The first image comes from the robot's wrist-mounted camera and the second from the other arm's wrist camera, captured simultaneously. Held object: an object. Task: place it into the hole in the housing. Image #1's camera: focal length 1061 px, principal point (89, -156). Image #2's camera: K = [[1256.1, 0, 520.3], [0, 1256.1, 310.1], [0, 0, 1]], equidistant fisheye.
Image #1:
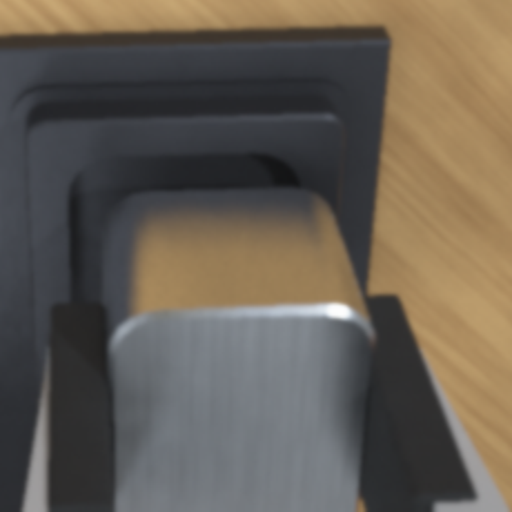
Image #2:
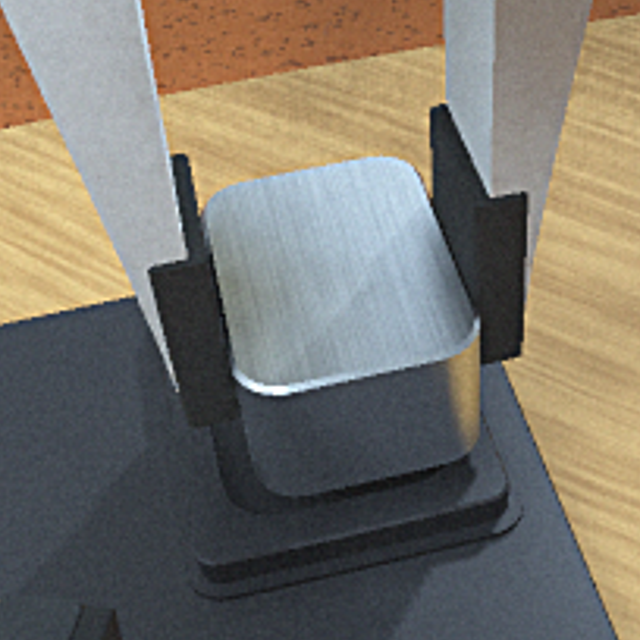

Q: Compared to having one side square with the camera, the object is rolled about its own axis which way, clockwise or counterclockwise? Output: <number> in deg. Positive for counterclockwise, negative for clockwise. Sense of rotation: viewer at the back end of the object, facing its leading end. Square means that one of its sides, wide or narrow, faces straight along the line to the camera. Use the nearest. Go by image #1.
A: -9
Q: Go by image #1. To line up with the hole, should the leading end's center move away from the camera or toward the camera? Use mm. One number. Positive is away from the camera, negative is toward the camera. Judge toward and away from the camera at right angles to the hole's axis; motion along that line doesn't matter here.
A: -2.3
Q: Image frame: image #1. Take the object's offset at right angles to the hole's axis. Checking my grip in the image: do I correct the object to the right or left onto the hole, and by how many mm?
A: Left, 3.7 mm
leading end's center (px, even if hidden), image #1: (215, 304)
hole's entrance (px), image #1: (183, 274)
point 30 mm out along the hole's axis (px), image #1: (210, 471)
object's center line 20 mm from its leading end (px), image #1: (237, 432)
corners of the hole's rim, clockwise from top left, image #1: (66, 157), (303, 151), (288, 381), (72, 387)
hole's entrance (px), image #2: (316, 387)
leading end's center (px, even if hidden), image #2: (345, 373)
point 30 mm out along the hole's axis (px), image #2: (294, 227)
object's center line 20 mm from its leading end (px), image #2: (332, 267)
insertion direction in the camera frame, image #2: [-0.02, 0.70, 0.72]
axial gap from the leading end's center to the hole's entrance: 3.7 mm
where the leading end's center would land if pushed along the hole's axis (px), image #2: (347, 390)
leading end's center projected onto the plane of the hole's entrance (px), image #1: (211, 284)
